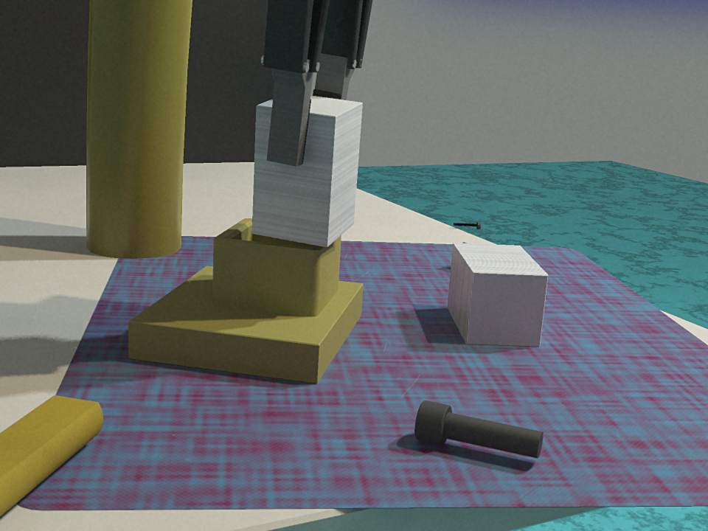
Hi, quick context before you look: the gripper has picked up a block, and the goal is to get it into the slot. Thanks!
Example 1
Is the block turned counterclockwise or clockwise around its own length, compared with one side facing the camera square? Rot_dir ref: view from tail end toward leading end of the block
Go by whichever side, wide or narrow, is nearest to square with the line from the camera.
clockwise
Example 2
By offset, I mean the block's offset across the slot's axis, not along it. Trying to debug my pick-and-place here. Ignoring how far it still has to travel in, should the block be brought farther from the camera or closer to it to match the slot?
Farther
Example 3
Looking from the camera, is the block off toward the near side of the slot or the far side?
Near side
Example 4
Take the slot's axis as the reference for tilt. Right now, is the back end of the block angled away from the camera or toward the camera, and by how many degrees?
Toward the camera, 5.6 degrees
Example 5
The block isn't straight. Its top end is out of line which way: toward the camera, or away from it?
toward
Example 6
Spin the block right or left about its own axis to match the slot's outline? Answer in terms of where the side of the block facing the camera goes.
right
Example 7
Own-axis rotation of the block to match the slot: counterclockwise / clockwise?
counterclockwise
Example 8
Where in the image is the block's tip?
[304, 229]
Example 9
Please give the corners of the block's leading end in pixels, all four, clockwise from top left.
[251, 233], [282, 212], [353, 225], [327, 247]
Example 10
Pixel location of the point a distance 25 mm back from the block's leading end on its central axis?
[306, 187]
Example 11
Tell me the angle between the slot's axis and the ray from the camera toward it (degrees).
76.7
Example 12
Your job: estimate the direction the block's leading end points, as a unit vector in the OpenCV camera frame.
[-0.07, 0.94, 0.35]
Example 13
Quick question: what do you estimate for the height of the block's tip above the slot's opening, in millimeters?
5.6
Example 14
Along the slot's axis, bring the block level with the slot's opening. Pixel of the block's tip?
[303, 238]
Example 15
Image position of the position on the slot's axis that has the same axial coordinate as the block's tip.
[280, 223]
